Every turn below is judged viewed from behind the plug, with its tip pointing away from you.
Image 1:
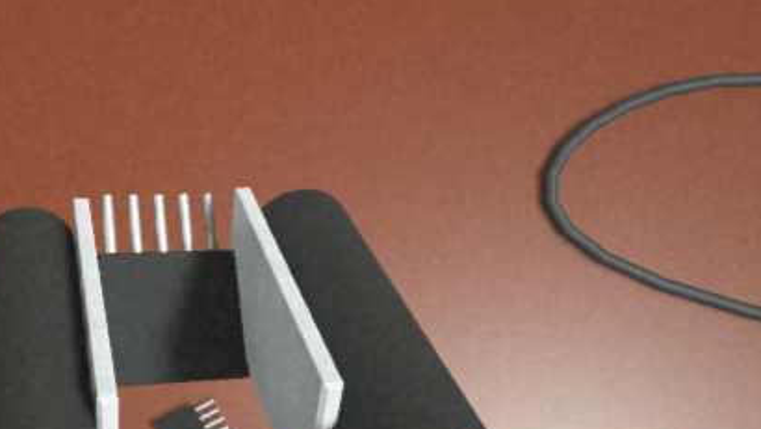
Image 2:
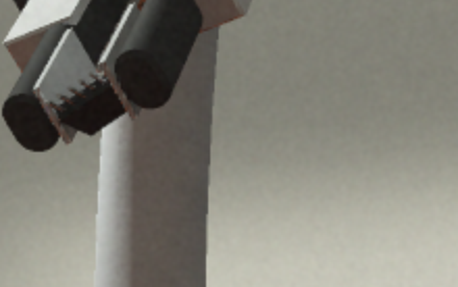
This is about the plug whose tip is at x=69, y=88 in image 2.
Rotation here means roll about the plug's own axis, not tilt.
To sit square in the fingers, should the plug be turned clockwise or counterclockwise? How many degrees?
14° counterclockwise
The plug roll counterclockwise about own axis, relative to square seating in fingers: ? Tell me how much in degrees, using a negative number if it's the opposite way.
-14
